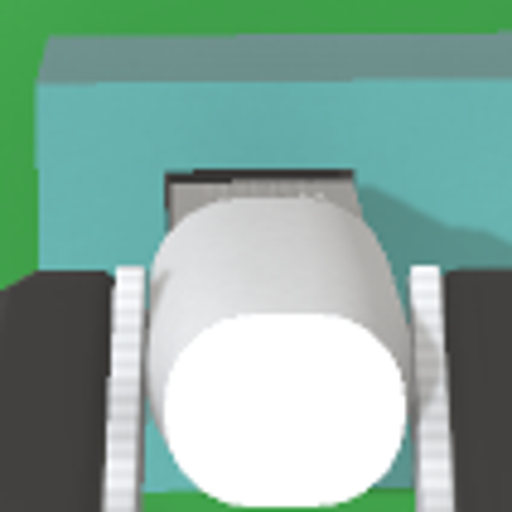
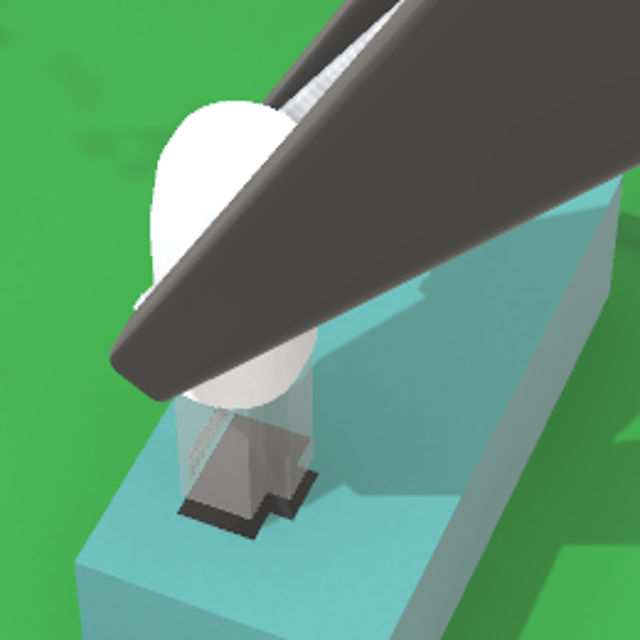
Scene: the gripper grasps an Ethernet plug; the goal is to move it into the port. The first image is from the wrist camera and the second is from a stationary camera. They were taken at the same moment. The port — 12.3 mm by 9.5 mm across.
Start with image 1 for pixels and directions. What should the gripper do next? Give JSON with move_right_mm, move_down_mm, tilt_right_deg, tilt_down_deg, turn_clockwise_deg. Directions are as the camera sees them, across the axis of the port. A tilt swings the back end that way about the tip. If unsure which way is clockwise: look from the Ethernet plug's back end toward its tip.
{"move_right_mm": -0.1, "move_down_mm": 0.1, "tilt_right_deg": 0, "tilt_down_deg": 0, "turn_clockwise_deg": 0}
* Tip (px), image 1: (262, 231)
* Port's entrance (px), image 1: (260, 224)
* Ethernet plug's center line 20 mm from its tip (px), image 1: (273, 316)
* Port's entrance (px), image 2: (244, 475)
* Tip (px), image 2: (244, 461)
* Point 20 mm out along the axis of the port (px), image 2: (239, 324)
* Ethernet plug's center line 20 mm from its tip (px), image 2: (237, 307)
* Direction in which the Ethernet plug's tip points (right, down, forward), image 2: [0.06, 0.67, 0.74]
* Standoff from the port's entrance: 2 mm
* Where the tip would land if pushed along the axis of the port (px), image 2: (244, 474)
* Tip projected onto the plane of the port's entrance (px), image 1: (261, 223)
